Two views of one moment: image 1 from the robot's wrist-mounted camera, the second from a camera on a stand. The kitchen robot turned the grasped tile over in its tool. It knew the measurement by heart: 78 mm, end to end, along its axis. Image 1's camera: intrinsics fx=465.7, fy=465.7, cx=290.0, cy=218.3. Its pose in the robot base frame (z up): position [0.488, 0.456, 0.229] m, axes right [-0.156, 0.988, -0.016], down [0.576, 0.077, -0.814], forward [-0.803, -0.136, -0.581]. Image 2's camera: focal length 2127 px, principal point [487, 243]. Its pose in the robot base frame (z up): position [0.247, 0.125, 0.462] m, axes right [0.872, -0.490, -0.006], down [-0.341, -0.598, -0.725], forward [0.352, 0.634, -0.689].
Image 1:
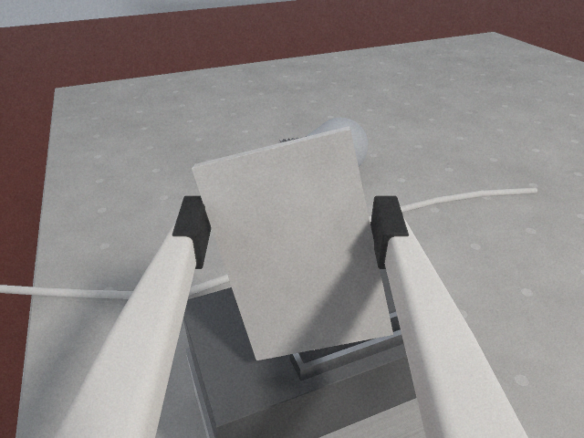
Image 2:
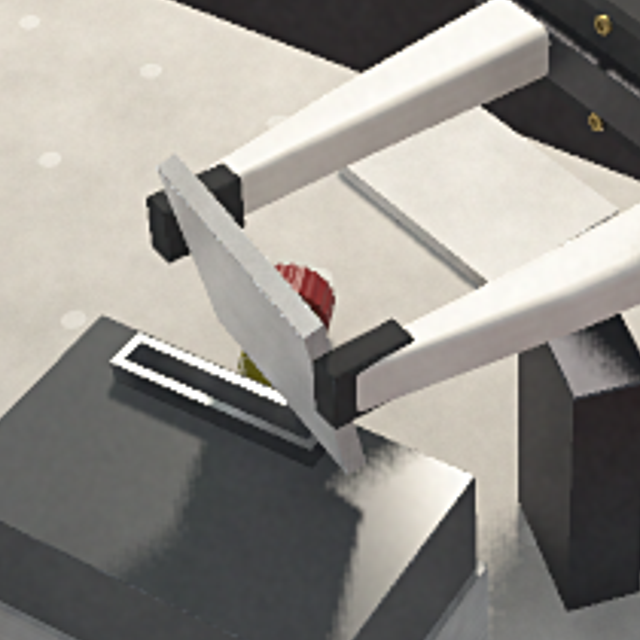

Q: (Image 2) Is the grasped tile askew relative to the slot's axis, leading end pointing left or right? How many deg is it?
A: 6° right
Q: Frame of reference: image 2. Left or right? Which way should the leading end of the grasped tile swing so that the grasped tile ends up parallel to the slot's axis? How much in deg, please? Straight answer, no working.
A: 6° left
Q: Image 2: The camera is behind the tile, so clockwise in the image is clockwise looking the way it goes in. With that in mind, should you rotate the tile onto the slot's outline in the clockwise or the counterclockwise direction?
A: Rotate it in the counterclockwise direction.
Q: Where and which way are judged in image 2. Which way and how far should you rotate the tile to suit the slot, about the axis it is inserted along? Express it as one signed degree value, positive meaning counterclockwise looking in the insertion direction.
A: +22°
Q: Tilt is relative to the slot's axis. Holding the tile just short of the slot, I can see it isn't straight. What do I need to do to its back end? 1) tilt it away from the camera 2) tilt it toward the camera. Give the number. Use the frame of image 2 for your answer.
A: 1
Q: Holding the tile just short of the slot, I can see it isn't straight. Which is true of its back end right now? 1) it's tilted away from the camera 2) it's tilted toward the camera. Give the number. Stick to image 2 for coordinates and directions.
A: 2
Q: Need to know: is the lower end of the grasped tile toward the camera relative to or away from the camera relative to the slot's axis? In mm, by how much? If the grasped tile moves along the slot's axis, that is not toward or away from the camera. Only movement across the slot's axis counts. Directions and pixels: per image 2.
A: 9 mm toward
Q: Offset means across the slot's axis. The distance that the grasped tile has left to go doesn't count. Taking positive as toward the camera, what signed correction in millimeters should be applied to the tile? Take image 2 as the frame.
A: -9 mm
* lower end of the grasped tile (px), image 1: [323, 344]
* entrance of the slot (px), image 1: [361, 335]
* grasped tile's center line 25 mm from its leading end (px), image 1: [308, 287]
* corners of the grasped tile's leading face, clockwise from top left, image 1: [257, 352], [391, 326], [393, 335], [256, 361]
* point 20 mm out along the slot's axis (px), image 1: [365, 300]
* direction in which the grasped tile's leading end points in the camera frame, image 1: [0.25, 0.91, 0.34]
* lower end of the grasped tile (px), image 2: [291, 390]
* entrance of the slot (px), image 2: [222, 389]
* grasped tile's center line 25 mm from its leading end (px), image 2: [275, 348]
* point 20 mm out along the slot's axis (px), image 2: [214, 332]
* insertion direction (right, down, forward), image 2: [0.01, 0.72, 0.69]
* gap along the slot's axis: 7 mm
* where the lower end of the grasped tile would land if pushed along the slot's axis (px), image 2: [293, 409]
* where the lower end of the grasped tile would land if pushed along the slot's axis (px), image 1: [323, 355]
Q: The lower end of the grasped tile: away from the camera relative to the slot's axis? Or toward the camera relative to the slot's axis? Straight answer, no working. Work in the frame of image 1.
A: toward
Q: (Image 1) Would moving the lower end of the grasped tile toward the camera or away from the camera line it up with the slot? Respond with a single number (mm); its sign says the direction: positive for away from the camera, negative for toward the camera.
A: +12
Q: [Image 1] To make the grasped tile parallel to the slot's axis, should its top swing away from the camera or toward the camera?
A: toward
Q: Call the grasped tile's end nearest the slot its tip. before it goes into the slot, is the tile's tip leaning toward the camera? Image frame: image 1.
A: yes
